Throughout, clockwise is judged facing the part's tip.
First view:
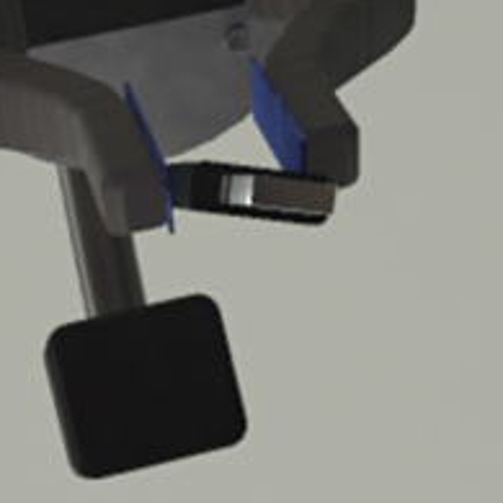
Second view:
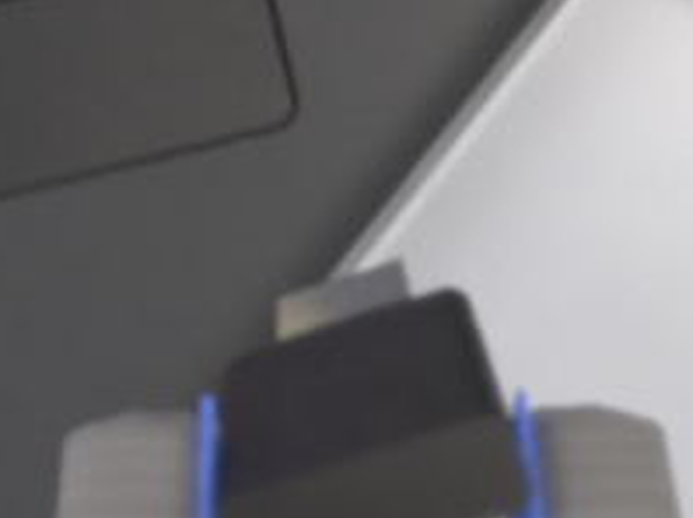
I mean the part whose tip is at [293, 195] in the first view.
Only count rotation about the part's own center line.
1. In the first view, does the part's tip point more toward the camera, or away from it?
Toward
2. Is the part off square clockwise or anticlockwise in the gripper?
Clockwise
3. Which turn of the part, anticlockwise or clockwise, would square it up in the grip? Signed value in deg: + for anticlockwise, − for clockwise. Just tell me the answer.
18
